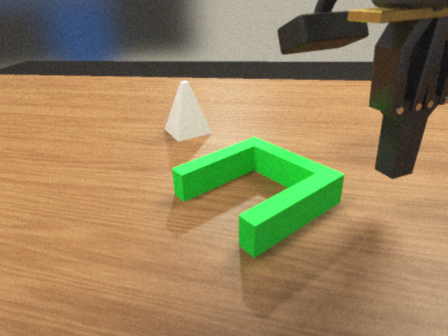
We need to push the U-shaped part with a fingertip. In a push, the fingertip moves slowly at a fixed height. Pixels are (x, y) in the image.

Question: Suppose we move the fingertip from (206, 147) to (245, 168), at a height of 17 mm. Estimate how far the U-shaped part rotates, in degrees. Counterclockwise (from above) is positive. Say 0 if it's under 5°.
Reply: 0

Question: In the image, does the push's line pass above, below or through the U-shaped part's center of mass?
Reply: Through it

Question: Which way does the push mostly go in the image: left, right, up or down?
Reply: right
